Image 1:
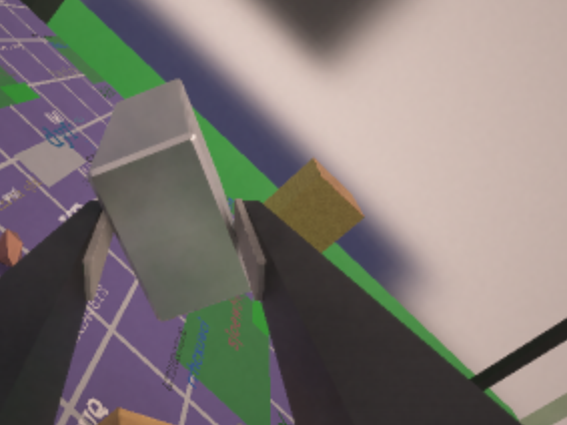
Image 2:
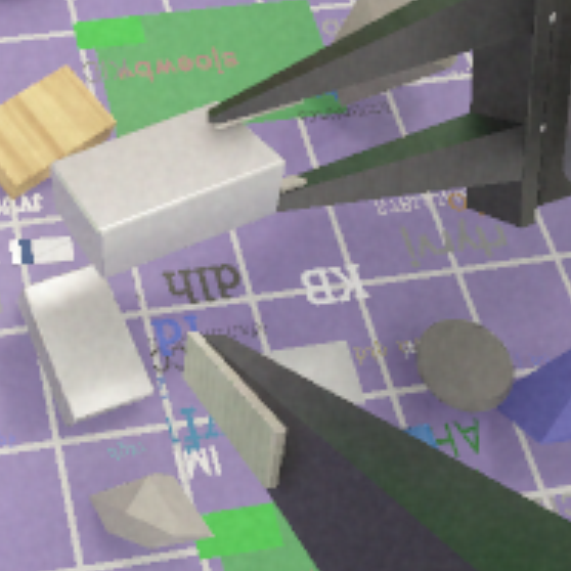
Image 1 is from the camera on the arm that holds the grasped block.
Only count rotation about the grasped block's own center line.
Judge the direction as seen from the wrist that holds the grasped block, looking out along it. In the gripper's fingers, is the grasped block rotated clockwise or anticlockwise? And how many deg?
anticlockwise, 21 degrees

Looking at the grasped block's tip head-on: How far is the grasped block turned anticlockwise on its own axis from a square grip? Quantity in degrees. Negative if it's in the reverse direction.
-21
